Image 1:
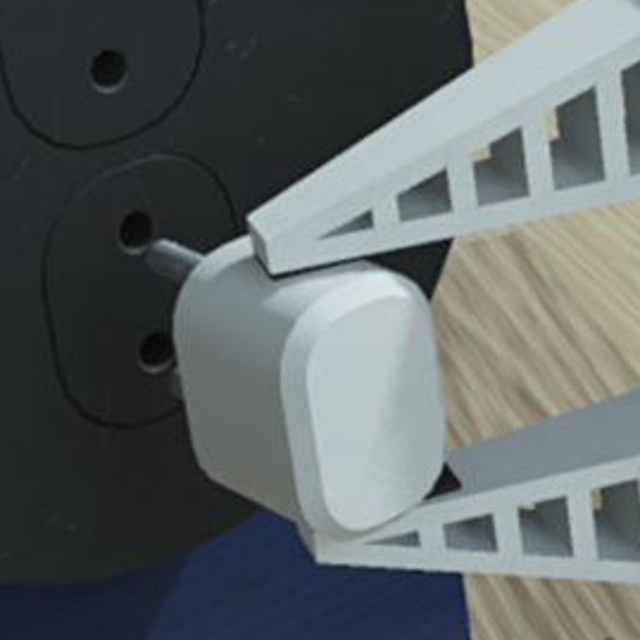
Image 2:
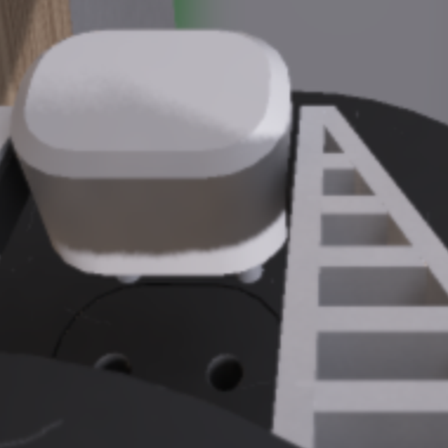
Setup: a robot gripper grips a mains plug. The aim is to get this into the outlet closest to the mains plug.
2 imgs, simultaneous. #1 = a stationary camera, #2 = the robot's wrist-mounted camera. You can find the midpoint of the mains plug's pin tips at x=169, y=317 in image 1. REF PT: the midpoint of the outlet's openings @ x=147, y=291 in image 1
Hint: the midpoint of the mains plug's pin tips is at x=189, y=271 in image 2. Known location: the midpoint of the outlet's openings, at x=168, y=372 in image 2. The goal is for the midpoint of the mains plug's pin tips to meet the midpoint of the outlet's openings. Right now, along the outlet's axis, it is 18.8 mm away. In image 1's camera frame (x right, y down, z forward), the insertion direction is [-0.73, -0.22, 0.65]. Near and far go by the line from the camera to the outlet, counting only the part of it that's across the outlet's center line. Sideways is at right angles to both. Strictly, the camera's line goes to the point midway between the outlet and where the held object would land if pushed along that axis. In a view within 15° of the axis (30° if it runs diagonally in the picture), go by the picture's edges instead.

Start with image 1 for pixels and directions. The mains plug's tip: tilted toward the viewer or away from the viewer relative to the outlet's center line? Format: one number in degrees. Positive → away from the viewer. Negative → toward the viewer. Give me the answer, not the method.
0
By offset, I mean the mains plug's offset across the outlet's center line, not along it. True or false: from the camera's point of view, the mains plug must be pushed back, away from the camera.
True
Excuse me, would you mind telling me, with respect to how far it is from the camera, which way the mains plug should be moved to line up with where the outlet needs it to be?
Farther from the camera
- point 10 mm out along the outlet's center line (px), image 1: x=187, y=309
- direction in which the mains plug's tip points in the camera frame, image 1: [-0.73, -0.22, 0.65]
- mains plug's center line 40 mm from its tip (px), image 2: x=156, y=118
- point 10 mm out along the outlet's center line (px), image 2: x=161, y=345
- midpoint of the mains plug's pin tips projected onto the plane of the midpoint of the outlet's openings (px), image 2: x=201, y=326
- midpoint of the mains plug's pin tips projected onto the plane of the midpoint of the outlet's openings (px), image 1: x=94, y=283
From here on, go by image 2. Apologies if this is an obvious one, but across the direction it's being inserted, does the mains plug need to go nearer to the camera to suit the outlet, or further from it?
nearer
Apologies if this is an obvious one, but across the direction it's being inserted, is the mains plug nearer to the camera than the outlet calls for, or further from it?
further
